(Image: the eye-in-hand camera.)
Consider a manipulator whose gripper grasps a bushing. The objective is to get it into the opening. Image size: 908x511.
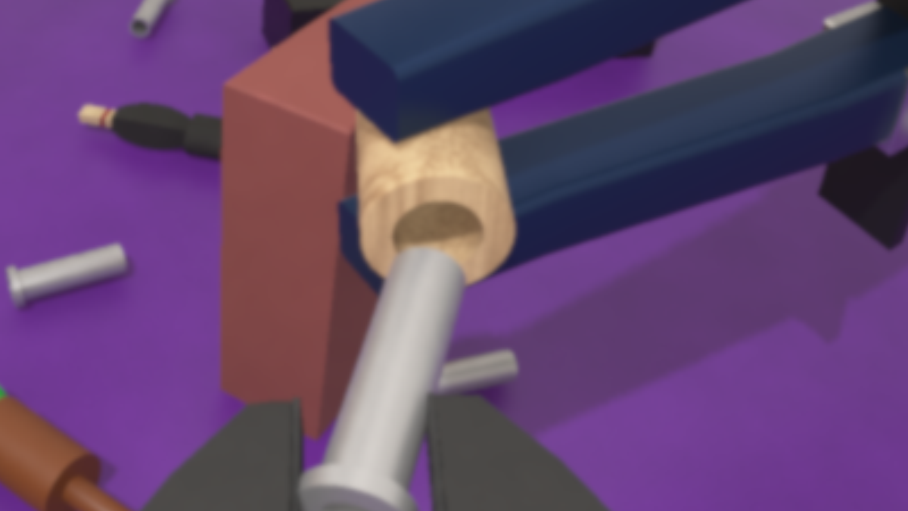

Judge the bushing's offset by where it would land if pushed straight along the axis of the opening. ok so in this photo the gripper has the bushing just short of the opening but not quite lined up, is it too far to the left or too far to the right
too far to the left
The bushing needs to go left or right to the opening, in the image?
Right
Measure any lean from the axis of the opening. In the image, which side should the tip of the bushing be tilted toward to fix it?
Left
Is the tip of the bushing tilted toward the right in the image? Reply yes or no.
yes
